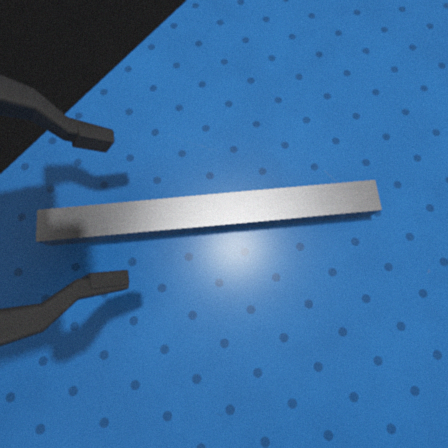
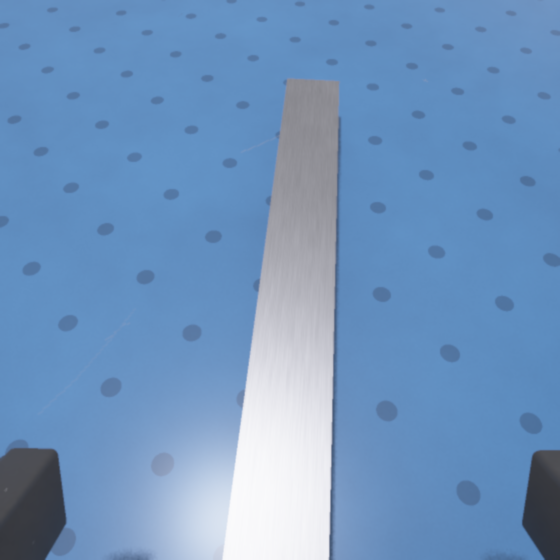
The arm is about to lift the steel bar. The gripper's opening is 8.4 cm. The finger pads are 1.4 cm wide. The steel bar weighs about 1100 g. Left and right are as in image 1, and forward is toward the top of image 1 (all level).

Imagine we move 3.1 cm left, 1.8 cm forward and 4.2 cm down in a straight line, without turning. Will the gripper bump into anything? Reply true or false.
false
